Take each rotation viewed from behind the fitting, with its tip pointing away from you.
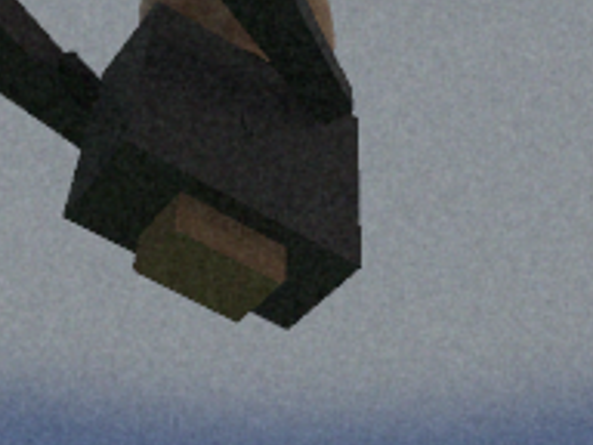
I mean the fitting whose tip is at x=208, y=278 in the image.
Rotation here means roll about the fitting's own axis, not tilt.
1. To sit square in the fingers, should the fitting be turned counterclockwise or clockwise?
counterclockwise
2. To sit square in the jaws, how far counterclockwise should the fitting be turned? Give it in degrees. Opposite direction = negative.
22
